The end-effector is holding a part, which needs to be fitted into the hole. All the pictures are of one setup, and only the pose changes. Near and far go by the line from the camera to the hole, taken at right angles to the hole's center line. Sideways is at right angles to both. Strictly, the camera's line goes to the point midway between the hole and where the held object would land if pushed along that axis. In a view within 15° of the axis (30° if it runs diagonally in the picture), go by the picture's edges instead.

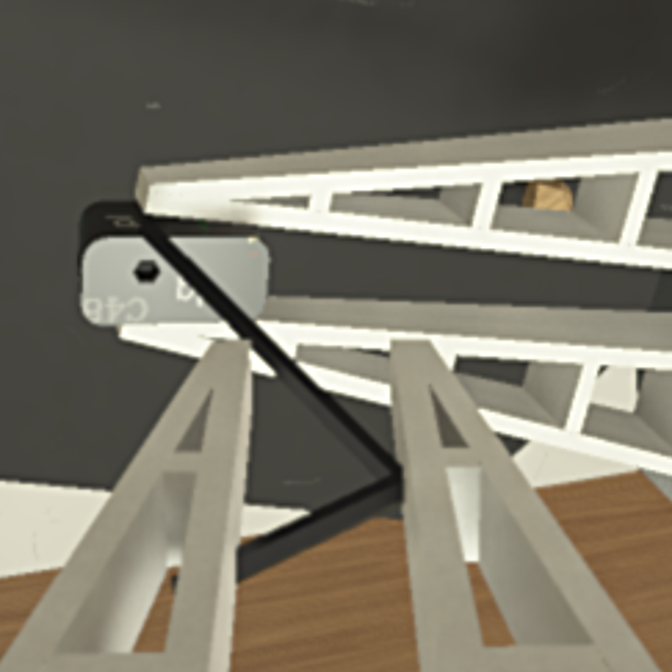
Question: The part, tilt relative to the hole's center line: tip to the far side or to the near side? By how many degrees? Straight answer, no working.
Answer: near side, 4°

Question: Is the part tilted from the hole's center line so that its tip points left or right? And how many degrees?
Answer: left, 16°
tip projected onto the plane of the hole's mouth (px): (145,226)

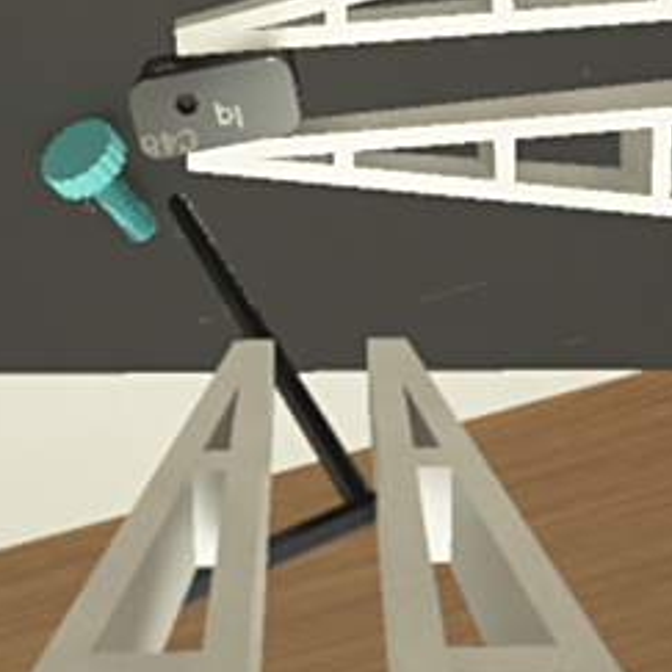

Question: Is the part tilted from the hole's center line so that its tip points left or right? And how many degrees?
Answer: left, 22°
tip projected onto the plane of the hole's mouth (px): (193,138)

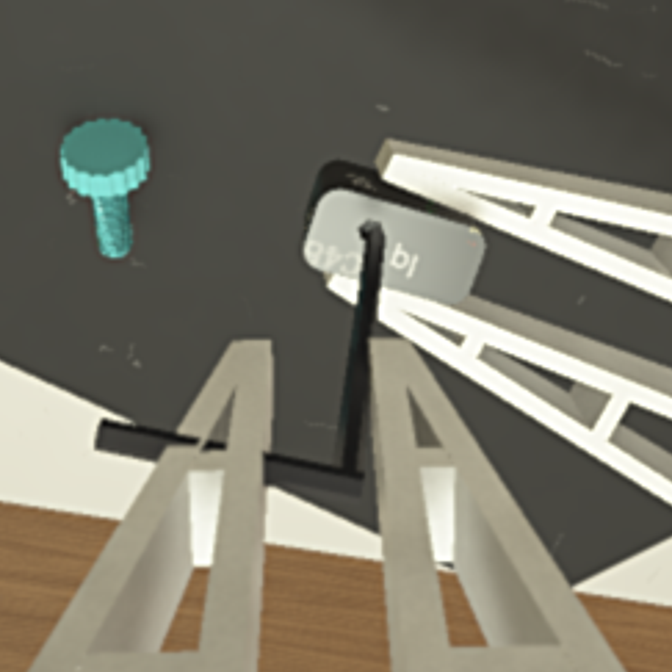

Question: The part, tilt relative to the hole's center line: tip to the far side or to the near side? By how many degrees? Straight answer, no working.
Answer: far side, 2°

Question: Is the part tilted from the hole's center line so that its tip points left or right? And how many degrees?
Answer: right, 5°
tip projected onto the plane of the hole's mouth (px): (373,217)

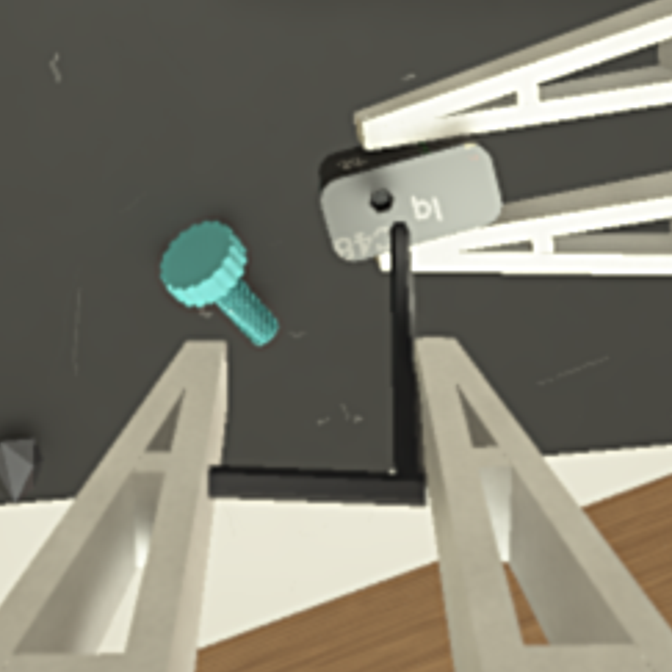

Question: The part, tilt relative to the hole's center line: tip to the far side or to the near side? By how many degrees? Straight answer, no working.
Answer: 0°

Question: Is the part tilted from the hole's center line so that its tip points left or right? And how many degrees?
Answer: right, 4°
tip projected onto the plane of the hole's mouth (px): (394,211)

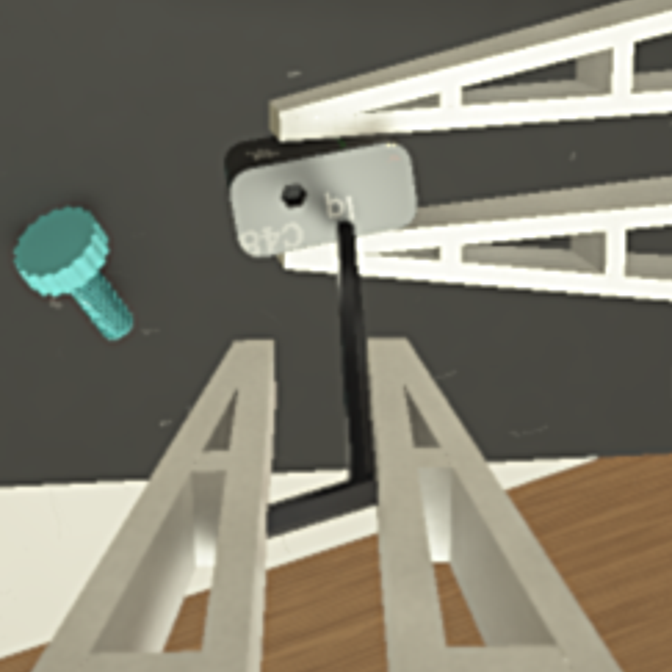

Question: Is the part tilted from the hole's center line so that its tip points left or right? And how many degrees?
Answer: right, 8°
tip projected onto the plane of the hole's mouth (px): (344,226)

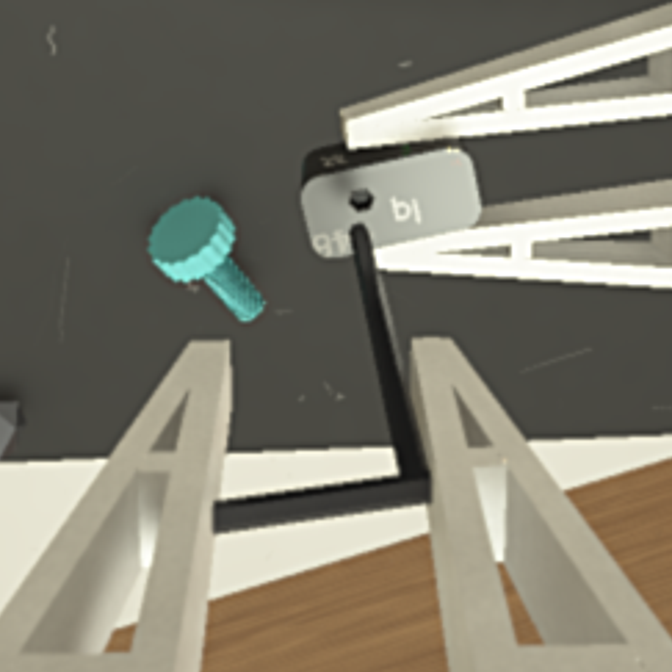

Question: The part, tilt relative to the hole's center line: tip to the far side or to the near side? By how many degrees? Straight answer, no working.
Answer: 0°

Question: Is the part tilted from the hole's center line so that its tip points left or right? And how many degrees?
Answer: left, 3°
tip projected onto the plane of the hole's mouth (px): (356,209)

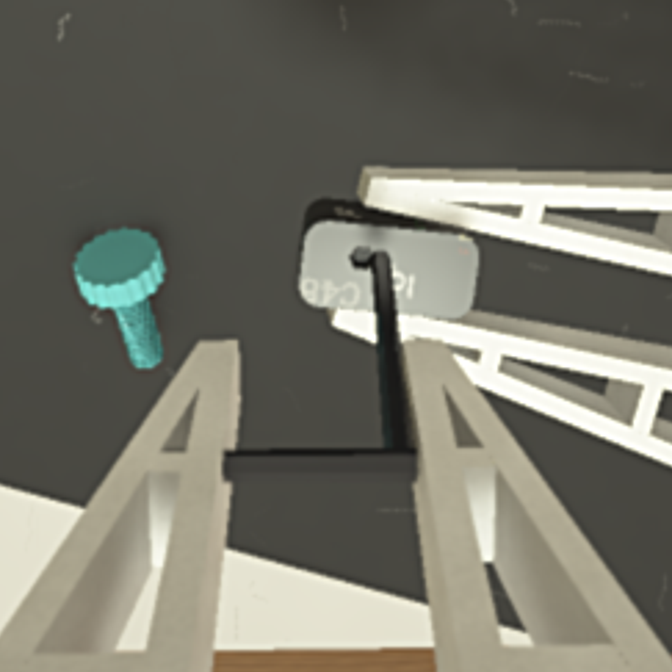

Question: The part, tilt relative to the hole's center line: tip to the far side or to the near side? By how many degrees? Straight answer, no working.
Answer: far side, 1°

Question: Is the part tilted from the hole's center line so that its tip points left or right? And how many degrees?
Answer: right, 2°
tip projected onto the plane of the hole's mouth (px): (378,247)

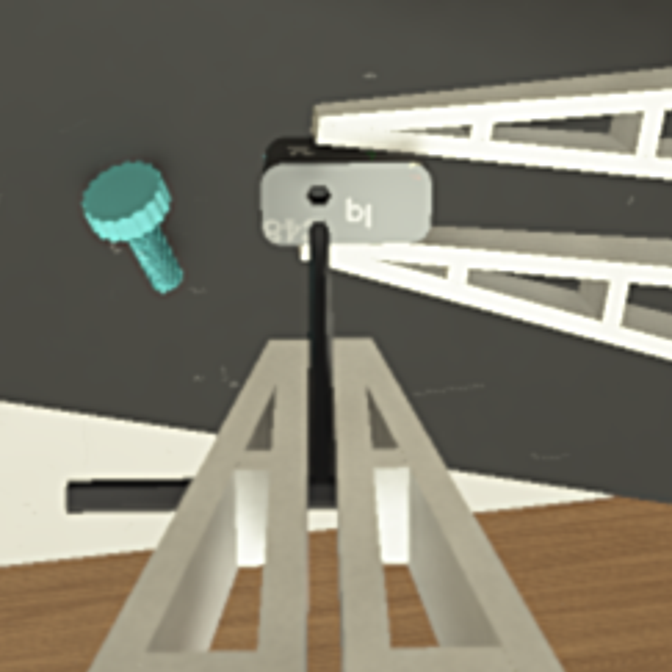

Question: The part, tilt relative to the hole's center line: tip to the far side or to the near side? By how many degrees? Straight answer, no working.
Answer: 0°

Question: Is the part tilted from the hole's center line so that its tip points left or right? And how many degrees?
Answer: 0°
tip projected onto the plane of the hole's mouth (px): (318,195)
